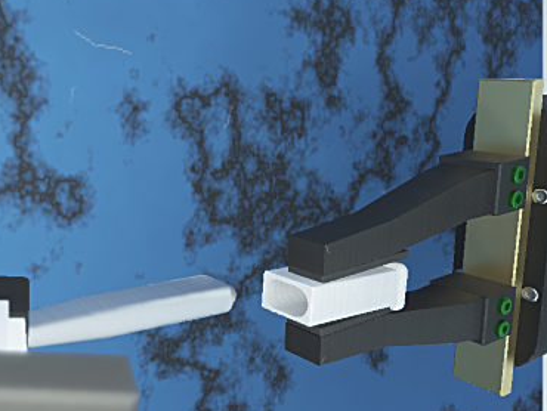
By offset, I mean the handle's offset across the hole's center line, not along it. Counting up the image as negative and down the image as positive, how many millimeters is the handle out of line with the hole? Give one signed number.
-5.1 mm

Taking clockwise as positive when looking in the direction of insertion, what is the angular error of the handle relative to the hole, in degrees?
6°

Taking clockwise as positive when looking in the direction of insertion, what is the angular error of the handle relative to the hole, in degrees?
6°

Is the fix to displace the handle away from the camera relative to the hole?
Yes

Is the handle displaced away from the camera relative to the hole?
No
